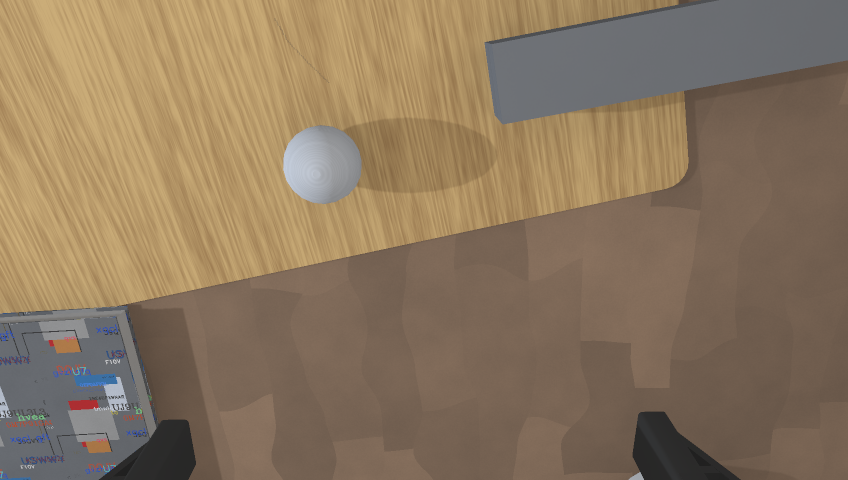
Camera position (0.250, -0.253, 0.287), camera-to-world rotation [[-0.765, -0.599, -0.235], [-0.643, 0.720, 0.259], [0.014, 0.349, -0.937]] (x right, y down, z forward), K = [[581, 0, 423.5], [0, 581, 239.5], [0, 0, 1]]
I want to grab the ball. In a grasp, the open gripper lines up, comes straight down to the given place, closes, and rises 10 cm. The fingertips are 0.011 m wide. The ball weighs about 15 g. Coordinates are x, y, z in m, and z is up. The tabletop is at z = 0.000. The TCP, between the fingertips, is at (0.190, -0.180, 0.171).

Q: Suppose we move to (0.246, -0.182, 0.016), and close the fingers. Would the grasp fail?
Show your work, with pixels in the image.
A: Open fingertips: (210, 154) and (440, 151)
Their height above the table: 0.016 m
Way in: clear.
The fingers overlap it by 0.021 m from their tips.
Width at the pads: 0.036 m
Once gripped, the pads press on it head-on.
Weight: about 15 g
Center of mass: (322, 164), 0.005 m horizontally from the middle of where it's gripped
The pads can hold that.
Answer: No.

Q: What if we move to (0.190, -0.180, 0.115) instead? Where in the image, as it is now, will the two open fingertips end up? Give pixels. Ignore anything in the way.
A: (253, 329) and (575, 324)

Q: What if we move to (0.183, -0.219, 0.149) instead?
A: (325, 305) and (733, 299)

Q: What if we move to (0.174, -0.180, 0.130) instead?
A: (282, 381) and (623, 376)
